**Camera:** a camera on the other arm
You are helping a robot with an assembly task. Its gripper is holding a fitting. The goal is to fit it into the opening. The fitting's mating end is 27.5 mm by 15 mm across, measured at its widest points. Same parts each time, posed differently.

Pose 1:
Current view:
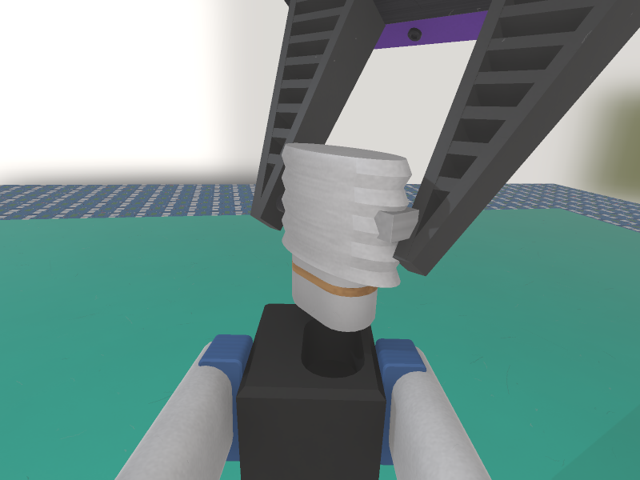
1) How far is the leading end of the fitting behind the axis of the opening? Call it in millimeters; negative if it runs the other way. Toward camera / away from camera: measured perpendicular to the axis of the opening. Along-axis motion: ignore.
8.3
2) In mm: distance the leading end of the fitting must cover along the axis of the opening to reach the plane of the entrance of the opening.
5.7 mm

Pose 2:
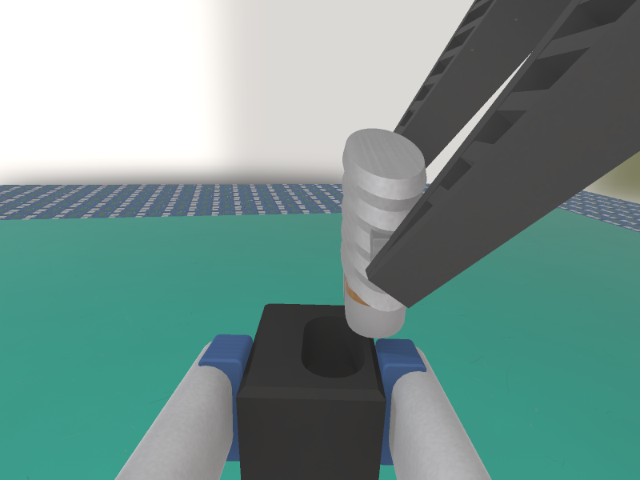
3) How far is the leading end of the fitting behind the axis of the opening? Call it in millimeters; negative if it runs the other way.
7.9
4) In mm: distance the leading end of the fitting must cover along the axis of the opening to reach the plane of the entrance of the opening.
7.7 mm

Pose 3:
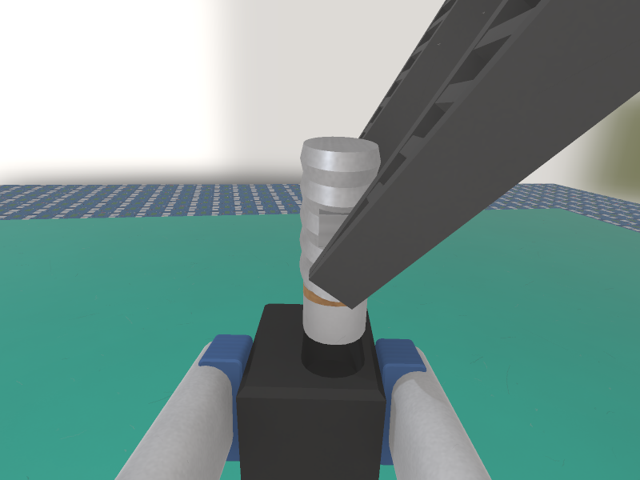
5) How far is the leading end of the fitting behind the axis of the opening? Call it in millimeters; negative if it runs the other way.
0.0
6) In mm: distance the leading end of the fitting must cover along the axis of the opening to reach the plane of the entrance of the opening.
8.1 mm

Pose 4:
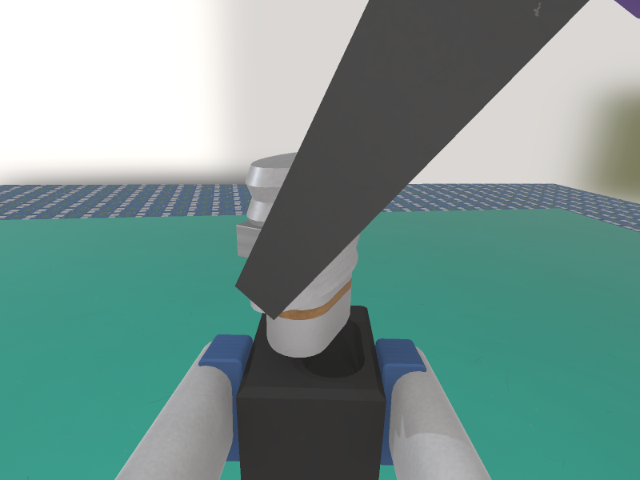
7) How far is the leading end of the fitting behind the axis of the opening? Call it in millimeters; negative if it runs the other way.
-1.3
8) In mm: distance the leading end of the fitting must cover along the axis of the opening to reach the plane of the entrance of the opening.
5.0 mm

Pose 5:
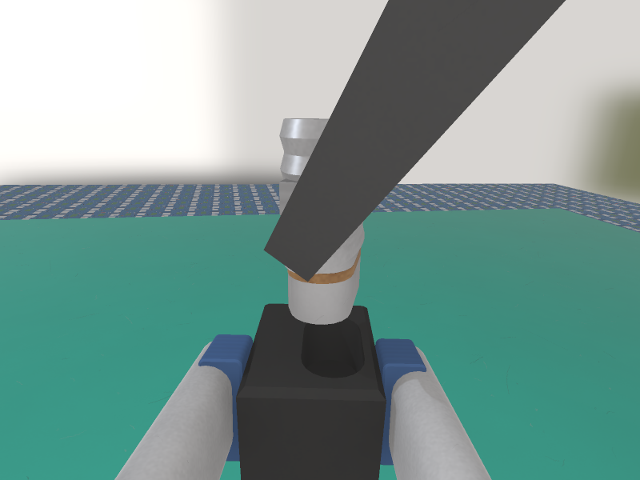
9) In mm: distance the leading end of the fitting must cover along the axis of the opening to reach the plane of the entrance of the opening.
12.9 mm
